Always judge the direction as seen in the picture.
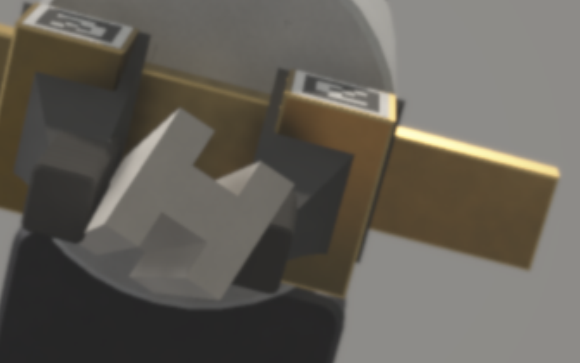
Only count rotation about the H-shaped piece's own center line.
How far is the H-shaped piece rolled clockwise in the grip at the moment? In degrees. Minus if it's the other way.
18

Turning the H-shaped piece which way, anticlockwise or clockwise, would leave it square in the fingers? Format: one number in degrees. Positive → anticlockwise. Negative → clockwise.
18
